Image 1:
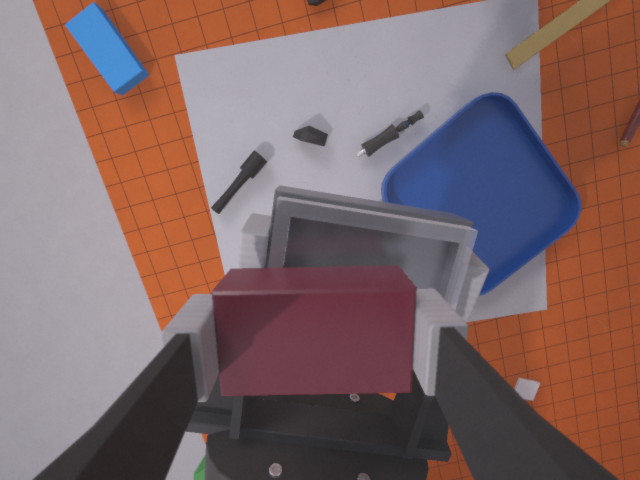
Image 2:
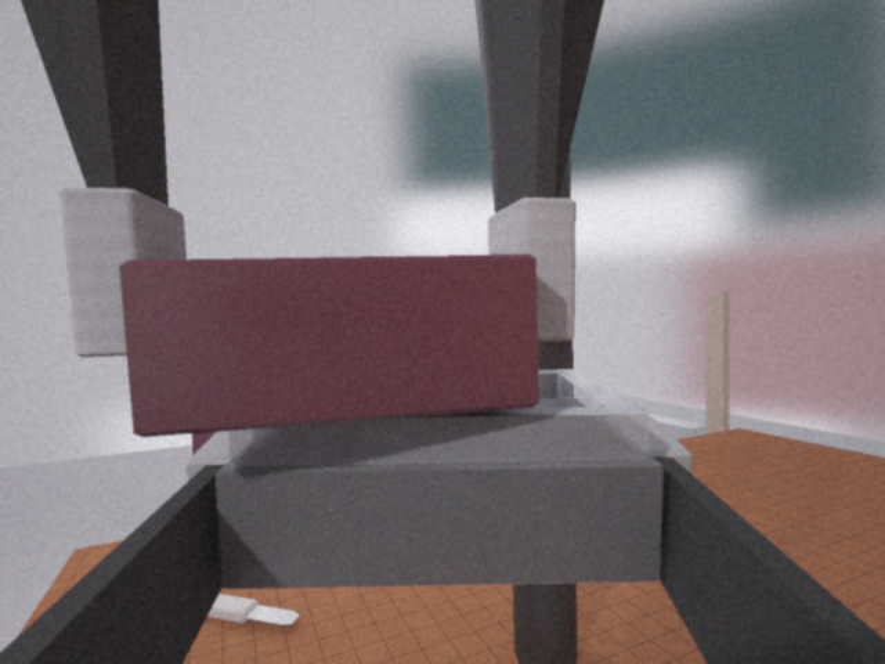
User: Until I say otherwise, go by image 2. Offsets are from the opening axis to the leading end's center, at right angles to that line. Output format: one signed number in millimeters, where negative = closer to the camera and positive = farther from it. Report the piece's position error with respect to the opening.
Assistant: -11

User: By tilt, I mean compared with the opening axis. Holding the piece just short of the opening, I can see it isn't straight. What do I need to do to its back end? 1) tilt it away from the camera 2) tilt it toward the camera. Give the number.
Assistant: 2

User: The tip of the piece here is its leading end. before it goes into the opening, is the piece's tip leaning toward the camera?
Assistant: yes

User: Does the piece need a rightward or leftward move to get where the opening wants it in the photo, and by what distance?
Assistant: Rightward, 14 mm
